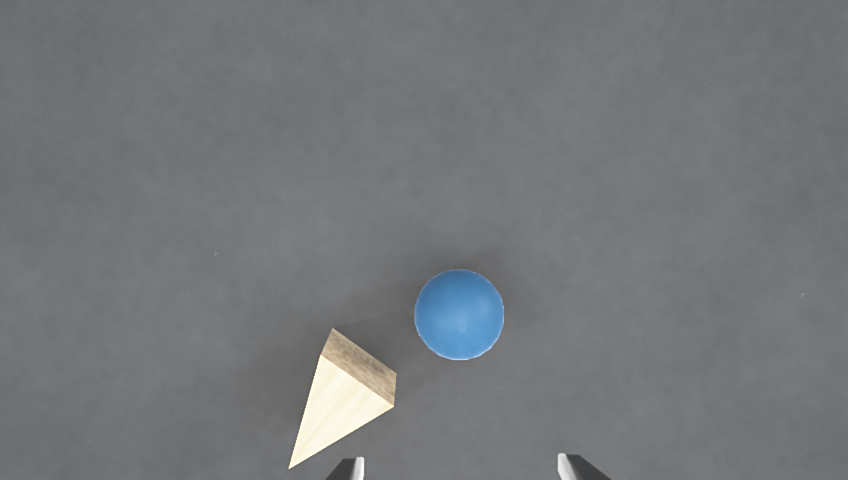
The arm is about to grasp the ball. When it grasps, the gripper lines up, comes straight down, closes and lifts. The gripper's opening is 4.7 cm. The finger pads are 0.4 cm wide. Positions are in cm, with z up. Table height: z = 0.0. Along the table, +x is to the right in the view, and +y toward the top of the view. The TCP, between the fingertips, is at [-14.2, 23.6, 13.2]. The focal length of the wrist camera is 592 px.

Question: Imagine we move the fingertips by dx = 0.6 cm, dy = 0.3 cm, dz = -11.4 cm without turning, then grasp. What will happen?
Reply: It's held firmly, and lifts cleanly.

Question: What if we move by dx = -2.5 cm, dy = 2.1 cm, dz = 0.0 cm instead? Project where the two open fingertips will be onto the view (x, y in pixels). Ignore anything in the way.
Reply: [256, 382] and [456, 379]

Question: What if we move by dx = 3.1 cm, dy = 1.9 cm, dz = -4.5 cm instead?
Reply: [474, 329] and [624, 327]
